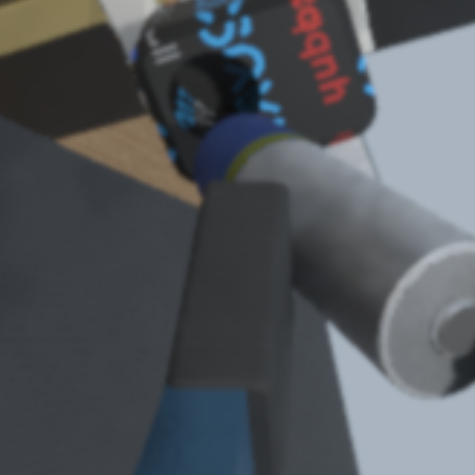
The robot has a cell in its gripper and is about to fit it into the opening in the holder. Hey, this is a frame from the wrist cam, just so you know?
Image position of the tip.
(244, 165)

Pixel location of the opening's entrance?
(215, 97)

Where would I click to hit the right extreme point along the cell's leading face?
(294, 159)

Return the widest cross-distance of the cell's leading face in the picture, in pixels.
107 px

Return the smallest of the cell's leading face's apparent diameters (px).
97 px

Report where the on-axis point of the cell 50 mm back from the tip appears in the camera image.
(455, 324)

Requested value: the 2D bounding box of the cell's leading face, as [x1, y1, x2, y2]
[192, 113, 294, 216]

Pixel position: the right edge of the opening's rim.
(261, 96)

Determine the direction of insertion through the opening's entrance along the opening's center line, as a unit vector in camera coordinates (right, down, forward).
[-0.14, -0.39, 0.91]

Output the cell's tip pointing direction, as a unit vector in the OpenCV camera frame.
[-0.46, -0.29, 0.84]

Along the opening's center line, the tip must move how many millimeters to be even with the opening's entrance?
27.0 mm

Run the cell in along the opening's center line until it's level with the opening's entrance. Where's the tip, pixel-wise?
(240, 105)

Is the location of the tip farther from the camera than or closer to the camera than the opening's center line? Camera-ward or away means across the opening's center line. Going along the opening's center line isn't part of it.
farther

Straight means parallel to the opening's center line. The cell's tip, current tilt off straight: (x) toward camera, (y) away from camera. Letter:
y

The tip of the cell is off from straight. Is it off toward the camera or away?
away

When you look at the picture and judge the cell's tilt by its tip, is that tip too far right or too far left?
The tip is too far left.

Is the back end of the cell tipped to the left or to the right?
right
